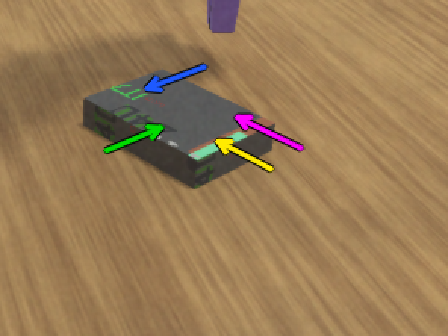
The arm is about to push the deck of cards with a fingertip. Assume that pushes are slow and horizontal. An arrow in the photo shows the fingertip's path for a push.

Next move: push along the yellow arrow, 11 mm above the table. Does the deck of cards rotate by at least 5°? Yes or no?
No
